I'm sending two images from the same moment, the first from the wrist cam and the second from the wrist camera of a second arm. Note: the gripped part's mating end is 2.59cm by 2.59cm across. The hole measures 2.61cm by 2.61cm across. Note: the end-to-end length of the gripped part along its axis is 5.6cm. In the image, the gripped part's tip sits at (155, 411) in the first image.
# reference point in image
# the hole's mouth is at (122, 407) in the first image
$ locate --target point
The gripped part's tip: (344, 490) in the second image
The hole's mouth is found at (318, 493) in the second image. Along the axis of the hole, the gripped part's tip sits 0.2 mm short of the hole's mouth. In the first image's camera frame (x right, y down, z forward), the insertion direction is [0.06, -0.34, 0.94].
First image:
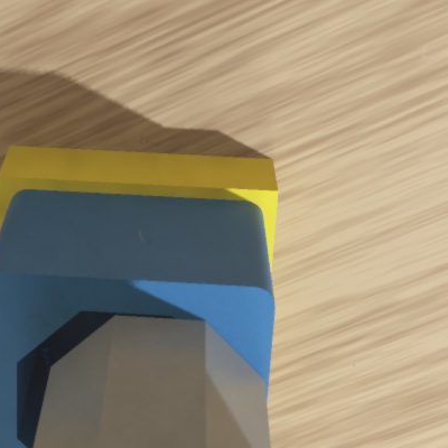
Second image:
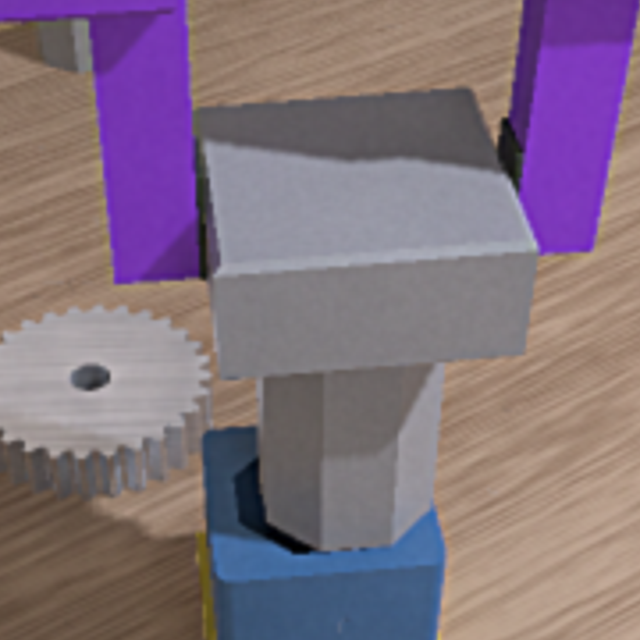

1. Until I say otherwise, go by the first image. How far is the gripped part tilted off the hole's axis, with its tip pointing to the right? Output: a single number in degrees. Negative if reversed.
0.4
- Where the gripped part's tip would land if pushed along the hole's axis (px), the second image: (344, 491)
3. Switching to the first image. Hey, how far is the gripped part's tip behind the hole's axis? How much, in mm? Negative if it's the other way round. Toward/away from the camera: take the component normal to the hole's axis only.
0
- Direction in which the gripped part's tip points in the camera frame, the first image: [0.07, -0.34, 0.94]
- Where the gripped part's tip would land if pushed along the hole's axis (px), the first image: (155, 410)
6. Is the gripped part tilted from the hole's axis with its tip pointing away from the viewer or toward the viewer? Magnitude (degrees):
0.0°
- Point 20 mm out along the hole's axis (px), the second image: (320, 393)
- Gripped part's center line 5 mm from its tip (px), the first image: (153, 435)
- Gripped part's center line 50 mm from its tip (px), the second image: (352, 211)
